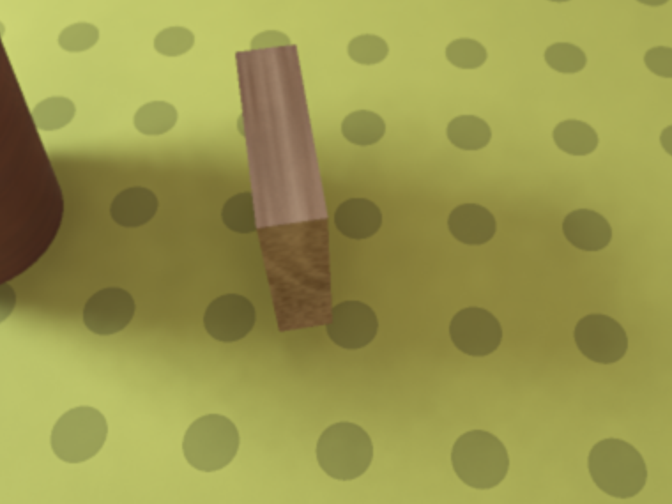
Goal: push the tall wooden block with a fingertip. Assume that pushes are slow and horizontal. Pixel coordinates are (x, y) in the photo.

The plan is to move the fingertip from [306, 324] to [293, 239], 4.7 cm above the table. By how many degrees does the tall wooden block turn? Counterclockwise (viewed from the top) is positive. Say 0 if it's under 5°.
0
